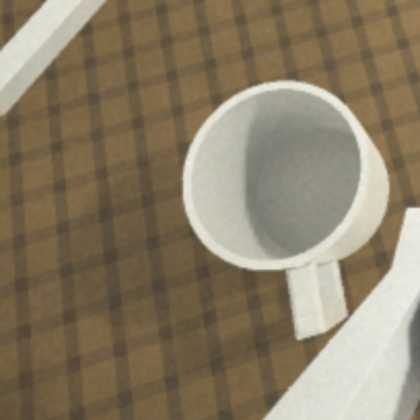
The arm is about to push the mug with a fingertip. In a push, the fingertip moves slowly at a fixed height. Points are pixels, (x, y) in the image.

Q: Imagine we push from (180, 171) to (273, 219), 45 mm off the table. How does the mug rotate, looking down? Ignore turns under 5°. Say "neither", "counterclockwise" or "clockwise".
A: counterclockwise
